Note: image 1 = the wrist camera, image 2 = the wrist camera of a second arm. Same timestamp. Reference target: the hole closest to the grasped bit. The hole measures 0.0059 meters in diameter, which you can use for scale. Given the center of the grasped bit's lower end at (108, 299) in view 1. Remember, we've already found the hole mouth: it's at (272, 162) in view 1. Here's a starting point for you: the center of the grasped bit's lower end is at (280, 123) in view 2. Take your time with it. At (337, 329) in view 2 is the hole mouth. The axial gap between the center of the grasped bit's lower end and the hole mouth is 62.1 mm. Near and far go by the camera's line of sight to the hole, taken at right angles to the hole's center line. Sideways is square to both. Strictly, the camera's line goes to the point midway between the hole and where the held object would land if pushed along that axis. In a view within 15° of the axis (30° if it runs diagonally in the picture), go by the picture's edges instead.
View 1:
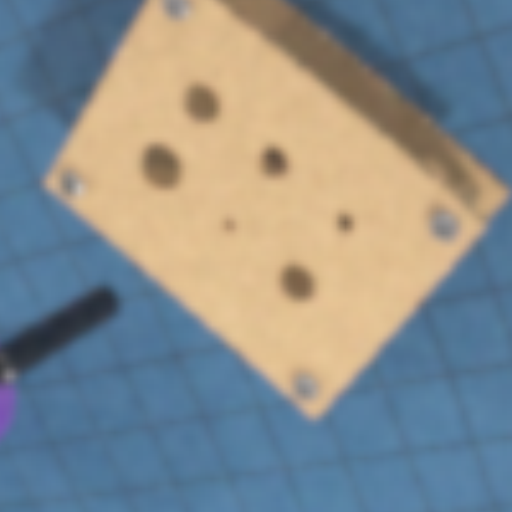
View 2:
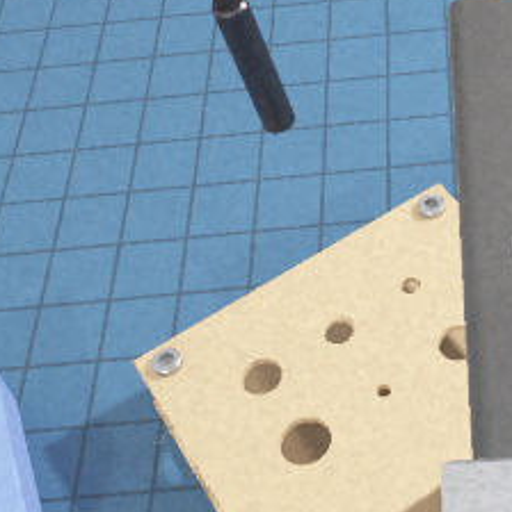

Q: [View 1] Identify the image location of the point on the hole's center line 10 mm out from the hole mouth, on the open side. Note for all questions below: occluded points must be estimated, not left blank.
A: (250, 180)
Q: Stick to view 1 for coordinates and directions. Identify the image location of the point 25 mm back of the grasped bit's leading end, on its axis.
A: (9, 360)
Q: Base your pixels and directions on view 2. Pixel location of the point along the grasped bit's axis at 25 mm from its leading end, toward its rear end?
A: (235, 19)
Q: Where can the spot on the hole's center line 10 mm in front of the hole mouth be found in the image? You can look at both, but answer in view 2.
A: (330, 301)
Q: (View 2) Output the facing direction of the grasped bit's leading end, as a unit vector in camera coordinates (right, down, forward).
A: [0.18, 0.68, 0.71]
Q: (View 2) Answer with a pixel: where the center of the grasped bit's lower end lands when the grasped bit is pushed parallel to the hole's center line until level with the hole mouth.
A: (338, 329)
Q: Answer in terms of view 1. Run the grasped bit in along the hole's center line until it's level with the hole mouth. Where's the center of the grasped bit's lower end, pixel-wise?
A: (272, 162)
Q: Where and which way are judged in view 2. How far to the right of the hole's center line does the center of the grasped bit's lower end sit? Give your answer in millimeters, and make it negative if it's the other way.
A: 0
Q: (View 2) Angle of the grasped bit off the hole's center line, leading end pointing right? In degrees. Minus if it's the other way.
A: 5
